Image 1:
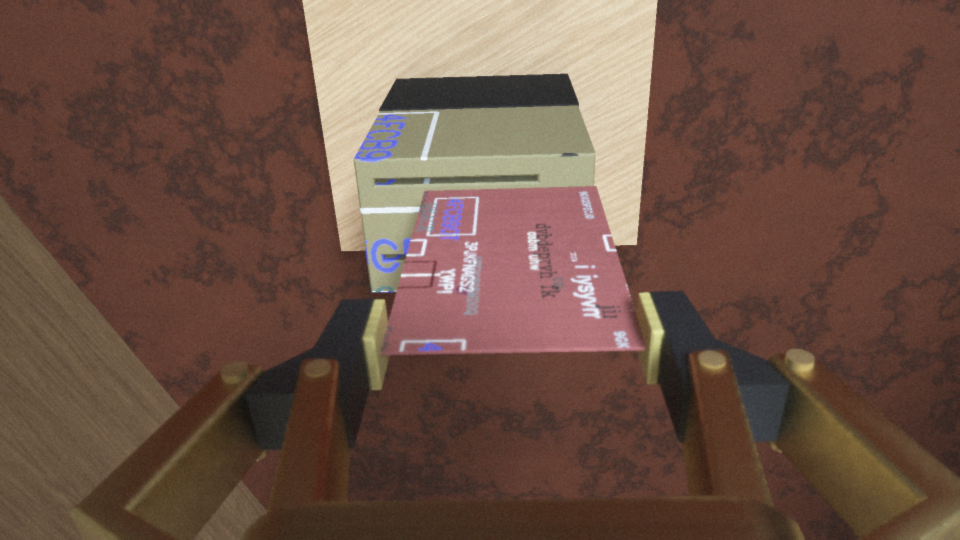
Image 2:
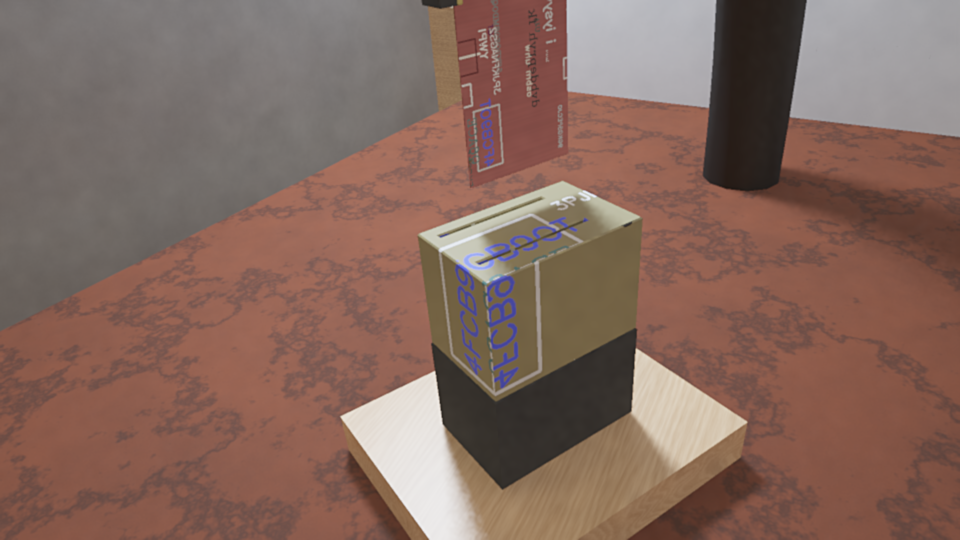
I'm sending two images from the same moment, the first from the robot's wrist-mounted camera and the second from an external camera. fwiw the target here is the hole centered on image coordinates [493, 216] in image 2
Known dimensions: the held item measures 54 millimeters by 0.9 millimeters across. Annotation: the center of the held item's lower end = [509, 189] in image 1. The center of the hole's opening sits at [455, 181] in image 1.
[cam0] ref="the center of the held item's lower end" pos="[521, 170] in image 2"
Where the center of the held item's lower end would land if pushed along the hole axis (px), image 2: [522, 201]
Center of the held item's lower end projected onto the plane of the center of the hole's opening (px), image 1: [509, 171]
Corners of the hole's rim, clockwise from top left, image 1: [374, 180], [536, 176], [536, 182], [375, 185]
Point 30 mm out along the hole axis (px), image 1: [449, 218]
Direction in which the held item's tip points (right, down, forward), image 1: [0.03, -0.49, 0.87]
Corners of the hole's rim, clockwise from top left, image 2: [439, 235], [540, 197], [543, 198], [441, 236]

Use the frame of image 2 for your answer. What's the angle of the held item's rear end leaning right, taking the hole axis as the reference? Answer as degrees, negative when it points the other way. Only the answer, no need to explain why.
0
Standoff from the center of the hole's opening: 15.3 mm

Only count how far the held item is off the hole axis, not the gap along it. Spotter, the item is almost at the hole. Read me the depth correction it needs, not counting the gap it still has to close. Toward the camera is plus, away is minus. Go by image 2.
+12.7 mm

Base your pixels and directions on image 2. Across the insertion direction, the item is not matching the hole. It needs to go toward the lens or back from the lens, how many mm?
Toward the lens, 12.7 mm.
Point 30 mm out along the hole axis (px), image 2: [489, 151]
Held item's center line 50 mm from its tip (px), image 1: [510, 266]
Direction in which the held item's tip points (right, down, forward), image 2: [0.08, 0.85, 0.52]
